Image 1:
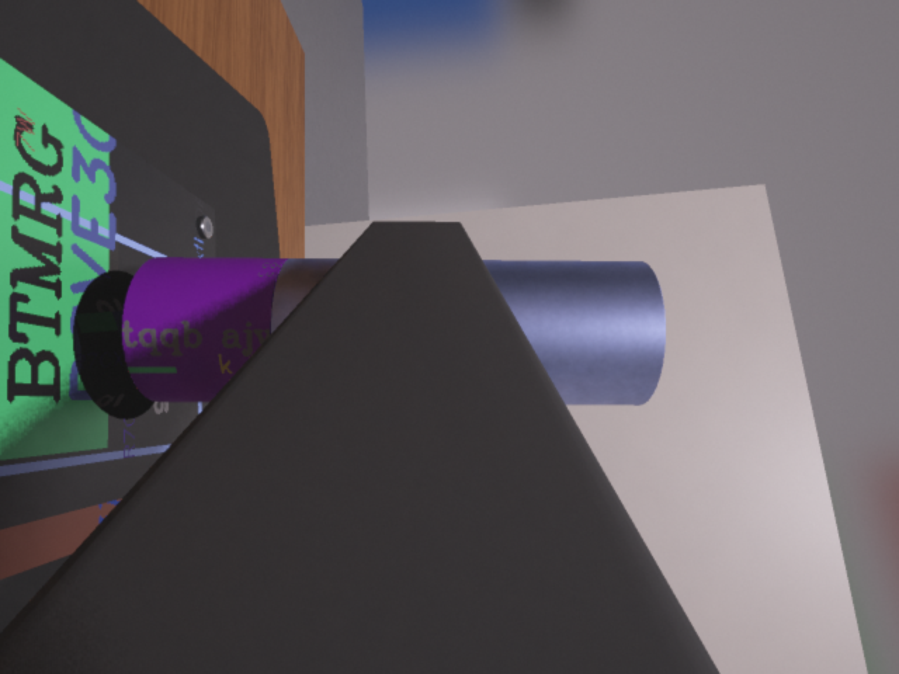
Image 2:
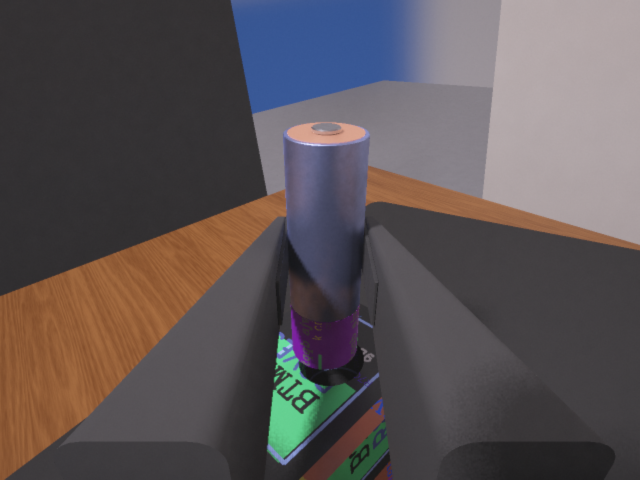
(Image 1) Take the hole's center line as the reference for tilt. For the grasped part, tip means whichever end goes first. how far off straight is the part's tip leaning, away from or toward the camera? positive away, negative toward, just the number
-4°

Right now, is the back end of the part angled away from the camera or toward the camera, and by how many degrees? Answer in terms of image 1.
Away from the camera, 4 degrees

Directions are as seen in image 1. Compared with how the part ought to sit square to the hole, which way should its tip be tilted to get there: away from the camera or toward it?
Away from the camera

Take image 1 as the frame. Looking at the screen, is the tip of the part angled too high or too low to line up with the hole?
Too high

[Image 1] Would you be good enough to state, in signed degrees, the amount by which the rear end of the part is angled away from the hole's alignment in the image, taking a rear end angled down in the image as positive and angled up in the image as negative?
+5°

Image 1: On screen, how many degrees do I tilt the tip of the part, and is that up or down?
5°, down

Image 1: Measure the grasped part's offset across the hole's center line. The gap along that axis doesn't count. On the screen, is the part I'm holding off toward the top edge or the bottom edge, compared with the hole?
top

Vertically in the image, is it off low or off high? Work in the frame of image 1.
High

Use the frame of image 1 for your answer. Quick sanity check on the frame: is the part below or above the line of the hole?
Above
